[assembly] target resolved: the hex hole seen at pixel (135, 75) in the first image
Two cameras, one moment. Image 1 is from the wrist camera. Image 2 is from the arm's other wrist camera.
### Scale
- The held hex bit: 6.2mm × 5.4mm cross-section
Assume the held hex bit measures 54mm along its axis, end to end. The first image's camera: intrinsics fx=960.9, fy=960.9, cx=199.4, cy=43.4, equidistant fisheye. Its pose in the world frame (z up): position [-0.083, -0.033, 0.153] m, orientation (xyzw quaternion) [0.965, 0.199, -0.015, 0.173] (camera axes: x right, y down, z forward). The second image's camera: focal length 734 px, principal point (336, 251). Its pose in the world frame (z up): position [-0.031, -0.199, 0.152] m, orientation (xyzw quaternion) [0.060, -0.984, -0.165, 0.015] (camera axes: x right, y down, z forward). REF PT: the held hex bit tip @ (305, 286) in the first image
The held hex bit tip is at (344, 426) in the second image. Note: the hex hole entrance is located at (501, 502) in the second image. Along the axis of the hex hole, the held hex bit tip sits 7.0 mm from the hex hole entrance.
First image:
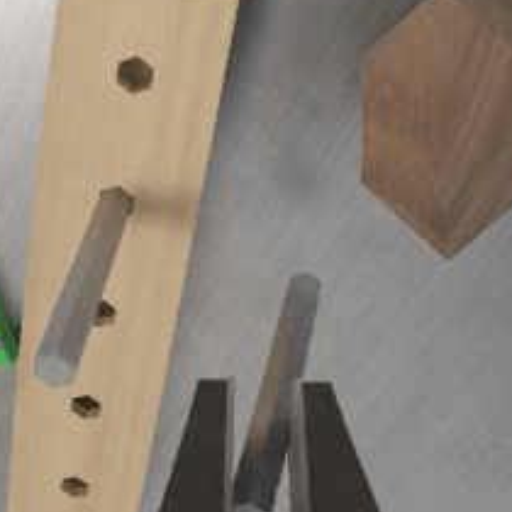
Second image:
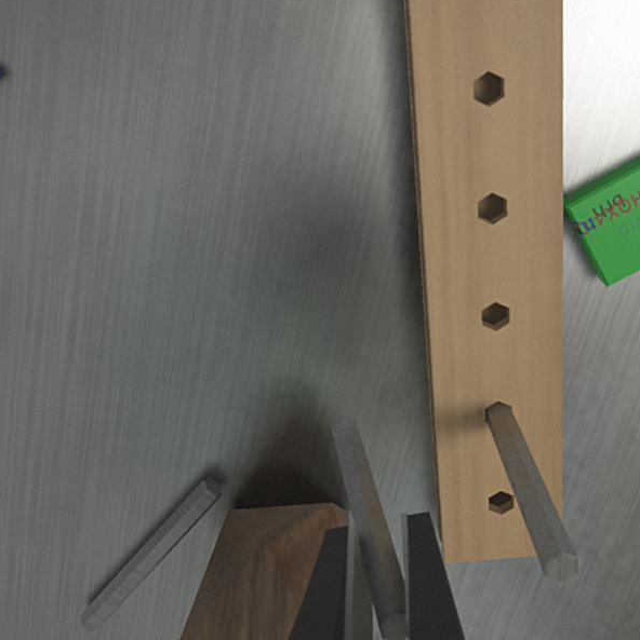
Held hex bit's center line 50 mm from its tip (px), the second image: (392, 605)
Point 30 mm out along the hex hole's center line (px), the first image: (99, 156)
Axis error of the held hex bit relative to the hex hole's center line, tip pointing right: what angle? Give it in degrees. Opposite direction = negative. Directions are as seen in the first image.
7
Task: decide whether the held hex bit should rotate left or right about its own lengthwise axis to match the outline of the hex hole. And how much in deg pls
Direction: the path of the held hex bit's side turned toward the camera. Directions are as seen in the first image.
Right, 9°
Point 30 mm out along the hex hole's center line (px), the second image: (535, 603)
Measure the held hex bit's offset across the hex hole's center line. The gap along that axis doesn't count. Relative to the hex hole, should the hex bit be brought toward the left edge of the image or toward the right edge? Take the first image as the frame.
It should be brought toward the left edge.
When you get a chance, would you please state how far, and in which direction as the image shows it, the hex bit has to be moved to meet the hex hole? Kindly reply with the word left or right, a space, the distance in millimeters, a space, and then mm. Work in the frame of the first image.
left 33 mm
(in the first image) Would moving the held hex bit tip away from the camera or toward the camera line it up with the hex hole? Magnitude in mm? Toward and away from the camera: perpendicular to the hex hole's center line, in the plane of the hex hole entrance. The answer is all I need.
Toward, 30 mm
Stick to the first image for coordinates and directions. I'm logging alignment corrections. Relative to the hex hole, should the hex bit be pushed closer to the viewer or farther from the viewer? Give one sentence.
It should be pushed closer to the viewer.
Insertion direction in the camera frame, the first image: [0.10, -0.33, 0.94]
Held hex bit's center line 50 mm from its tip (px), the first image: (253, 495)
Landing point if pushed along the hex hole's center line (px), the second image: (343, 409)
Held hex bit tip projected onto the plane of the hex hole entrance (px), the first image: (305, 263)
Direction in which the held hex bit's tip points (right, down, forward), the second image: [-0.13, -0.30, 0.94]
